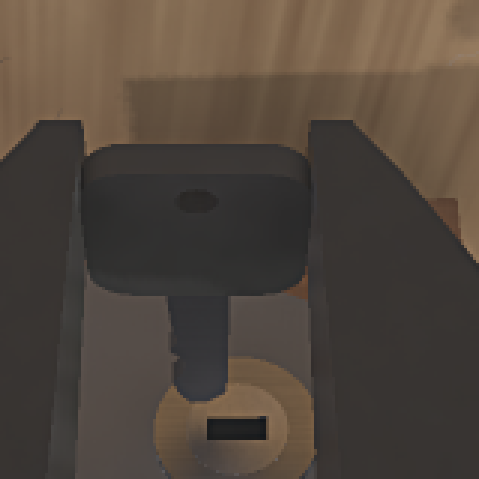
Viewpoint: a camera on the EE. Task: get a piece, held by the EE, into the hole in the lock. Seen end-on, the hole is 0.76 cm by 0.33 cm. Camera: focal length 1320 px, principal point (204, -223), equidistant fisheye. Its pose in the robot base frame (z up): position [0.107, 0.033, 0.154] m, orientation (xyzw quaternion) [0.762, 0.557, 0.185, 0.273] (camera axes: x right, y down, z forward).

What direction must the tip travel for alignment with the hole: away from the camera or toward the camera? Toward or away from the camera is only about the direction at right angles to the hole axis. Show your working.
Tip at (197, 393), hole at (236, 428)
Gap along the axis ≈ 6.1 mm
Pushed straight in, it lands at (200, 413)
Its miss has a component of 18.3 px away from the camera
Scale that way ≈ 7.06 px/mm
Offset = 18.3 / 7.06 = 2.6 mm
Answer: toward
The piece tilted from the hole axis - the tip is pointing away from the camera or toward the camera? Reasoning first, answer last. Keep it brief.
If it were straight, the piece would be seen about 25° from end-on
It's seen about 27° from end-on
Its rear end leans 27 - 25 = 2° away from the camera, so its tip points toward the camera
Answer: toward
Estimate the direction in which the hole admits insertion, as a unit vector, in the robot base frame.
[0.96, -0.27, 0.00]
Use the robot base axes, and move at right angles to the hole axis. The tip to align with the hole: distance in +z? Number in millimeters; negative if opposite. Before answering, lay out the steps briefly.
Move right ≈ 4.4 mm, along [0.27, 0.96, -0.09]
Move away from the camera ≈ -2.6 mm, along [-0.03, -0.09, -1.00]
z: 4.4 × -0.09 + -2.6 × -1.0 = 2.2 mm
Answer: 2.2
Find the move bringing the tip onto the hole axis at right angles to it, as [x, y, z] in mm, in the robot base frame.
[1.2, 4.5, 2.2]
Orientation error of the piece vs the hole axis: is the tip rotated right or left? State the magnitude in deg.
3 deg left
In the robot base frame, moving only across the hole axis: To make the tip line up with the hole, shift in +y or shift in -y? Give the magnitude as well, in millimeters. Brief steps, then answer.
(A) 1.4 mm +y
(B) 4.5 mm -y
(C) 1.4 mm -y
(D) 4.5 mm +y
Move right ≈ 4.4 mm, along [0.27, 0.96, -0.09]
Move away from the camera ≈ -2.6 mm, along [-0.03, -0.09, -1.00]
y: 4.4 × 0.96 + -2.6 × -0.09 = 4.5 mm
Answer: D
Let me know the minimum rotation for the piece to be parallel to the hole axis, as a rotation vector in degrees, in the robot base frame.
[0, 2, 2]
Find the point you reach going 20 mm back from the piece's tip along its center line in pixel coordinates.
(197, 314)
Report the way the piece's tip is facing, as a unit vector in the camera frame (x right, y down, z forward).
[0.00, 0.80, 0.60]
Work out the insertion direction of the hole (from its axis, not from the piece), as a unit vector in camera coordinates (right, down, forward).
[0.04, 0.78, 0.62]
